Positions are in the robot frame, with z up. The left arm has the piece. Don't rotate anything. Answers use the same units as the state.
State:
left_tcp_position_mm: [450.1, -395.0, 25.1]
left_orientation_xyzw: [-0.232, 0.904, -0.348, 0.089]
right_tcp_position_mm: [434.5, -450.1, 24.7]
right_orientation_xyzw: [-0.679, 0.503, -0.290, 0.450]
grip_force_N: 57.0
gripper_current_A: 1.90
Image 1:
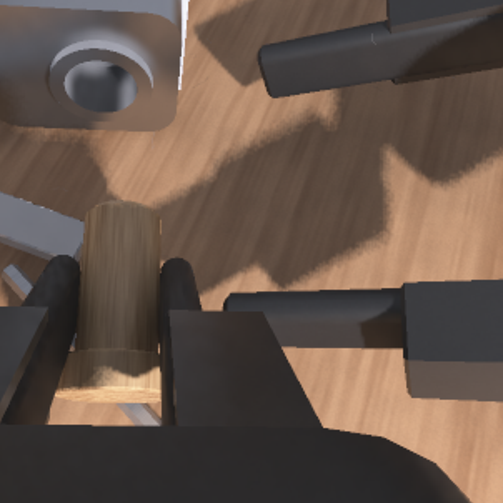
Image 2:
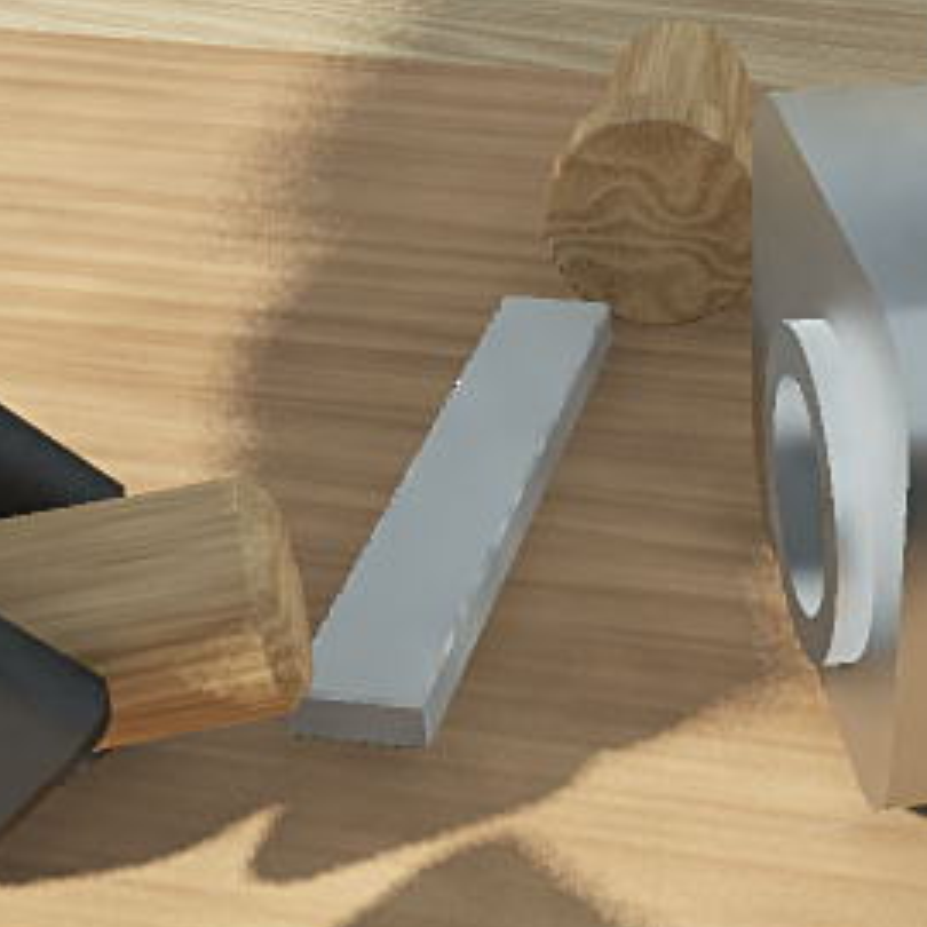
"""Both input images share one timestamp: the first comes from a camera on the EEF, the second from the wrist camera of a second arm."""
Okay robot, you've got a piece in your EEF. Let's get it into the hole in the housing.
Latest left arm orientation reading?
[-0.232, 0.904, -0.348, 0.089]
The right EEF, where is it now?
[434.5, -450.1, 24.7]
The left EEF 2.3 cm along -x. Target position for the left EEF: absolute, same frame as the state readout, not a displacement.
[427.1, -395.0, 25.1]
